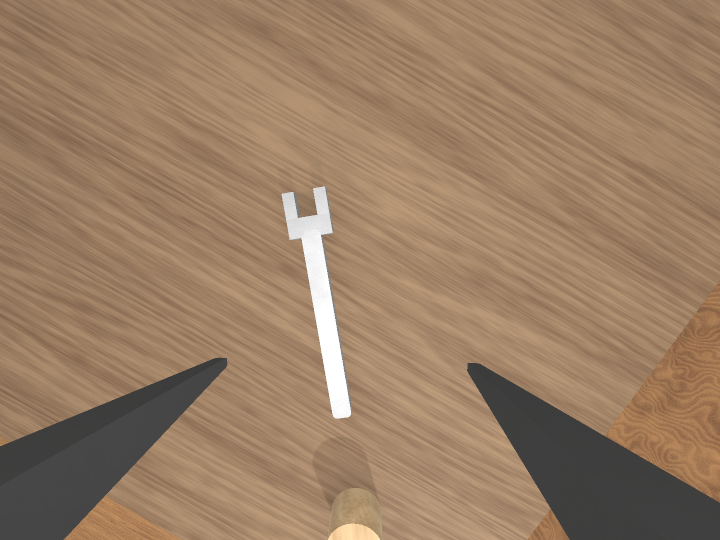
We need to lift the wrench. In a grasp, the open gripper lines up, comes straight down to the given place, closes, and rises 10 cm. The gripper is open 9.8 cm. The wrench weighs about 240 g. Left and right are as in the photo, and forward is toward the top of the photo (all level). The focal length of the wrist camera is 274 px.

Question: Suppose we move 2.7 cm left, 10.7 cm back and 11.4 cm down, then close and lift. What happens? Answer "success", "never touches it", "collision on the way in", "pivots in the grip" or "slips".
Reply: never touches it
